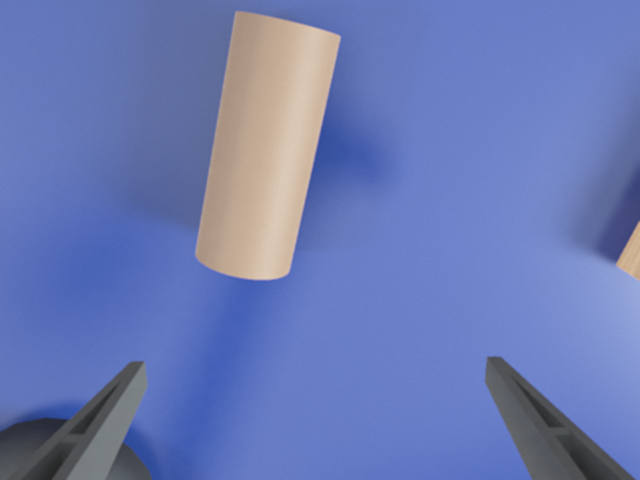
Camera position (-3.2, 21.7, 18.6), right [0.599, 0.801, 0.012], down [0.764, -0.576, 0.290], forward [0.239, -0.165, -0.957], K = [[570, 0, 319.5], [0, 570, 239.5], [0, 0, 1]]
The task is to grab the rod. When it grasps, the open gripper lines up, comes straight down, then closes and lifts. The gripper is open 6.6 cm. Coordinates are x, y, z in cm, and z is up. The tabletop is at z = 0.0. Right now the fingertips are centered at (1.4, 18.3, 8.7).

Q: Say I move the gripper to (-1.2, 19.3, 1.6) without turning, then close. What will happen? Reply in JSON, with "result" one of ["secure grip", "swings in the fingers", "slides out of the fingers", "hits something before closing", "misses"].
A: {"result": "secure grip"}

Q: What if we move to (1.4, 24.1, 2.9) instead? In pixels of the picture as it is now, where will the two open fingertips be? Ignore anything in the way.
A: (364, 150) and (603, 148)

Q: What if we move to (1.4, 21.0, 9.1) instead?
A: (254, 302) and (617, 297)
